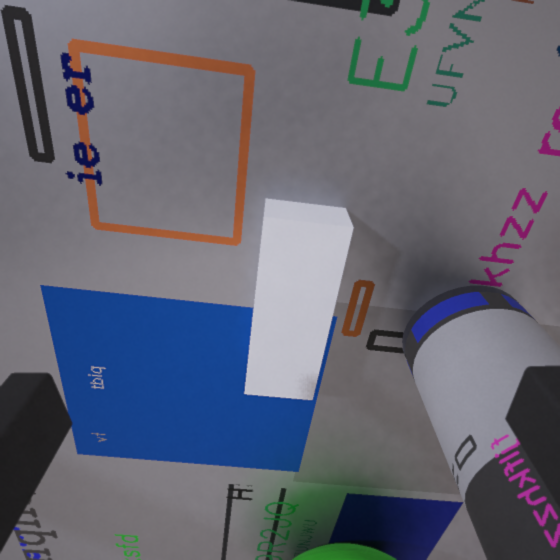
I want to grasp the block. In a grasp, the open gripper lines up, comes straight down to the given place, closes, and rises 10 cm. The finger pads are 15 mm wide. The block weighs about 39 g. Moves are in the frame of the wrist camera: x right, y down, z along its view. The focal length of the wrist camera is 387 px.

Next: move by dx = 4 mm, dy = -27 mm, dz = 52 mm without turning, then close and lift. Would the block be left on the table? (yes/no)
no

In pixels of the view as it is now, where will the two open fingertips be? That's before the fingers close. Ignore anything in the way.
(155, 280) and (438, 275)

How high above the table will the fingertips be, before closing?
15 mm

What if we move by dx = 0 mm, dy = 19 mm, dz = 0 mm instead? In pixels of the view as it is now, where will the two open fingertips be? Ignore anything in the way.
(63, 482) and (513, 478)

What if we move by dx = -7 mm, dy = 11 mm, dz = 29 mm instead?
(93, 404) and (432, 400)
